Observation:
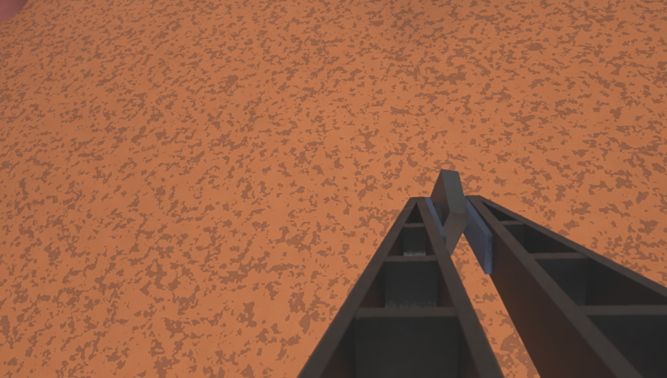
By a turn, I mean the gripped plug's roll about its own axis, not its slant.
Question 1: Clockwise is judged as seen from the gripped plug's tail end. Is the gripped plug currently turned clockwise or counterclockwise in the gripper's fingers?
clockwise
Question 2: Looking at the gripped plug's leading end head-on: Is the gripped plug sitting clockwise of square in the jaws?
no
